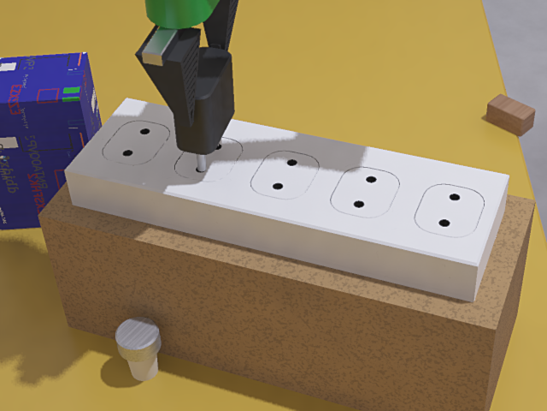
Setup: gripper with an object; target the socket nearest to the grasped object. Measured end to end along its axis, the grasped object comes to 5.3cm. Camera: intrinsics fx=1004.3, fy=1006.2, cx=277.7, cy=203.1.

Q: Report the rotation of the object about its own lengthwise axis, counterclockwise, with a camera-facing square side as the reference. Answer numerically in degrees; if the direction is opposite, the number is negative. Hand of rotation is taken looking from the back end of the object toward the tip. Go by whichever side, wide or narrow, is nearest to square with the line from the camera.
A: -23

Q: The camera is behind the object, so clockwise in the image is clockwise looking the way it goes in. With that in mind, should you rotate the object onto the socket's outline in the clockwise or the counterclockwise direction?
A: Rotate it in the clockwise direction.

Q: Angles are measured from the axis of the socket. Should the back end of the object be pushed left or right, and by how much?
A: Left, 2°

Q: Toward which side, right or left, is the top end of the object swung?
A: right

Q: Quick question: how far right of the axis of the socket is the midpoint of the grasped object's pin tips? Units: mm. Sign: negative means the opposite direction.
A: -0.1

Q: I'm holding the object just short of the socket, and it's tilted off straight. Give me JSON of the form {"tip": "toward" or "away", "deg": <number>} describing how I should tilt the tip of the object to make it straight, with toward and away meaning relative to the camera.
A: {"tip": "toward", "deg": 3}

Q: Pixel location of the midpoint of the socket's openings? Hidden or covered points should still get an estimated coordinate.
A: x=208, y=157

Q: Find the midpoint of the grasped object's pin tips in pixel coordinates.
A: x=208, y=156

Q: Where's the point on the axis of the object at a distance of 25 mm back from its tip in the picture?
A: x=205, y=118

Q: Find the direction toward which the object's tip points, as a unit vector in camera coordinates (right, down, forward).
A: [0.01, 0.72, 0.70]

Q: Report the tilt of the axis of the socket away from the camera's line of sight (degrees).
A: 52

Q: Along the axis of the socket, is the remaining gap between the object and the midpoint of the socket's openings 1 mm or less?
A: yes

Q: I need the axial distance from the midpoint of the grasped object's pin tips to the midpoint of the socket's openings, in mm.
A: 0.6

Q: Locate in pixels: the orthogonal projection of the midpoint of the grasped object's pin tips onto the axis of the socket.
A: x=208, y=156

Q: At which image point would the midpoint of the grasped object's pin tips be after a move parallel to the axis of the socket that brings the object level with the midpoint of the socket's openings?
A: x=208, y=157
